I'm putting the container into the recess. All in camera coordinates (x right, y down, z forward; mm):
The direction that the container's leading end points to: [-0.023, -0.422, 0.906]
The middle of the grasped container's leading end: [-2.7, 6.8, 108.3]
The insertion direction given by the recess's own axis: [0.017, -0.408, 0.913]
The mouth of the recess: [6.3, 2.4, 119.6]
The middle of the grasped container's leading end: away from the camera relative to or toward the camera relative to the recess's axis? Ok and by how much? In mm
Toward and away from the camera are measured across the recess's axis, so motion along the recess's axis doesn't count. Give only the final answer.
Toward, 0.6 mm
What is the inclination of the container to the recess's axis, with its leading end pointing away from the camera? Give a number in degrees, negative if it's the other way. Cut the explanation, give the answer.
-0.9
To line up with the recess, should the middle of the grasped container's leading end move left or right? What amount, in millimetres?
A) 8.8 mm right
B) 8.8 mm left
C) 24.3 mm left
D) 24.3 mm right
A
